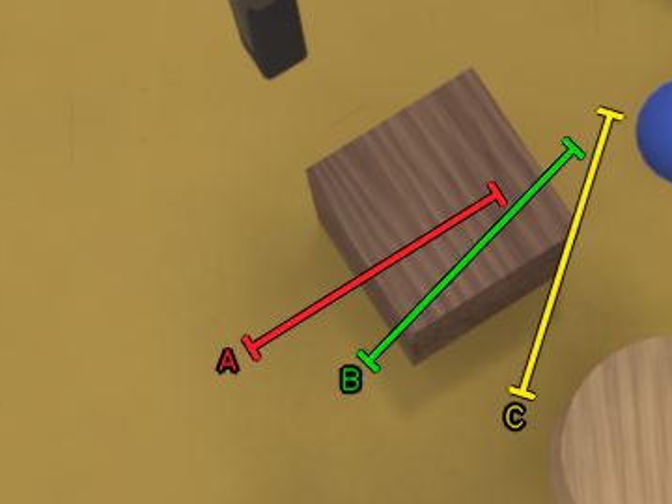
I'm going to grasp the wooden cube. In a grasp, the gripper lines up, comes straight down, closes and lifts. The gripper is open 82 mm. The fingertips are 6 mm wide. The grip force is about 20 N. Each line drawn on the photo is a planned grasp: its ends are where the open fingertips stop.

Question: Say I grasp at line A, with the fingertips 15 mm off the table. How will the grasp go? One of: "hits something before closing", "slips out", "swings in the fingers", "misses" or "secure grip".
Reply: hits something before closing
